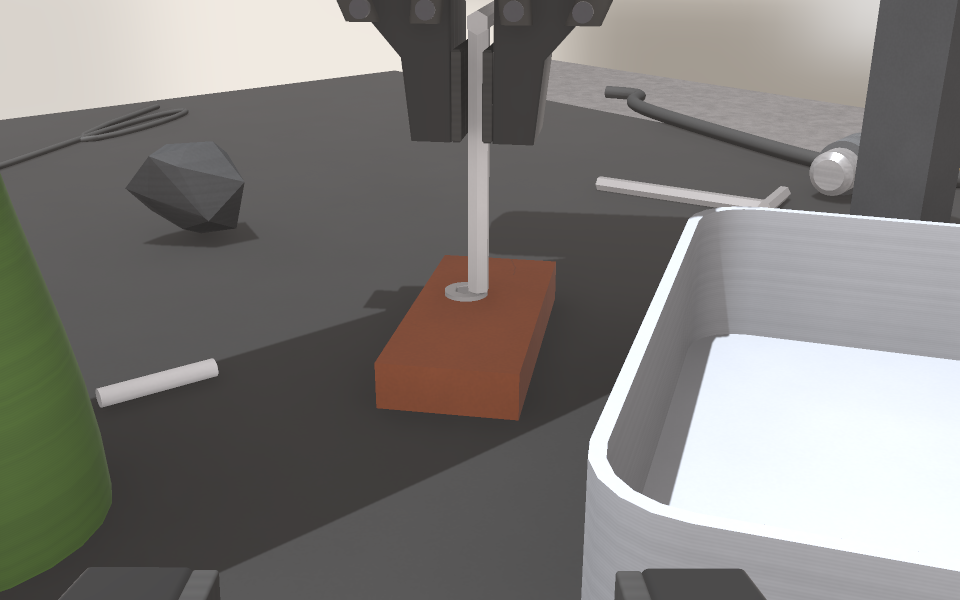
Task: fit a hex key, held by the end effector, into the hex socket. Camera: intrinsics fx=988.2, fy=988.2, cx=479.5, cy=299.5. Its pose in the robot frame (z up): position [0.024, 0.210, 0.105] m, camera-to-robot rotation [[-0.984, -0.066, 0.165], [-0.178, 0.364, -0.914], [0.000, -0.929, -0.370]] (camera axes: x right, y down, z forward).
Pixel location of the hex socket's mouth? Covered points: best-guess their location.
(466, 289)
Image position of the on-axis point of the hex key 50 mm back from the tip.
(478, 96)
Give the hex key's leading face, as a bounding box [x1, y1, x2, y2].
[468, 287, 488, 294]
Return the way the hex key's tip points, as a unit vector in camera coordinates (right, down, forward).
[0.00, 0.93, 0.37]
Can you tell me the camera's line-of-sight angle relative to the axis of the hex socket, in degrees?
69 degrees
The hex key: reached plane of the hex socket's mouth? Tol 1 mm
Yes
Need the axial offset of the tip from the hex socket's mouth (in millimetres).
0.2 mm
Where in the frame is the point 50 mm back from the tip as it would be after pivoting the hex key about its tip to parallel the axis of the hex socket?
(478, 96)
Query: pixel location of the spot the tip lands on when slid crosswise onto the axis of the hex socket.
(466, 288)
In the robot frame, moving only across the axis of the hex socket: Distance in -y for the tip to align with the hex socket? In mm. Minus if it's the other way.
0.9
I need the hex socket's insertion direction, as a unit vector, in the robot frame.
[0.00, 0.00, -1.00]
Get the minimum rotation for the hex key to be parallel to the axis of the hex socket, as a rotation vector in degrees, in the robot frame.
[0, 0, 0]
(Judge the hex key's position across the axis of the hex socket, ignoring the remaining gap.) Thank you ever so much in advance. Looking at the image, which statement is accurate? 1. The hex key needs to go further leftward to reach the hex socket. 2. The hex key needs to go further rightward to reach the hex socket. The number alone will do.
1
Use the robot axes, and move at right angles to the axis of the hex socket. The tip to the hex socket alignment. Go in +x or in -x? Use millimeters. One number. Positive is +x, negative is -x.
3.4
